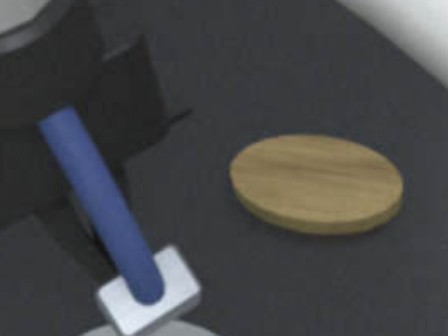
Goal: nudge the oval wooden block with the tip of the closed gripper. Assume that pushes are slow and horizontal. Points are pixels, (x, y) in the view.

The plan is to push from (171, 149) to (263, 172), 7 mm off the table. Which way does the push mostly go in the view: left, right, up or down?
right

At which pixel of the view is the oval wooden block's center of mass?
(316, 183)

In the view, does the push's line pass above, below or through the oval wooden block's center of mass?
Through it

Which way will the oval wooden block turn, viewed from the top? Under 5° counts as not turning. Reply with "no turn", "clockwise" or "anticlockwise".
no turn
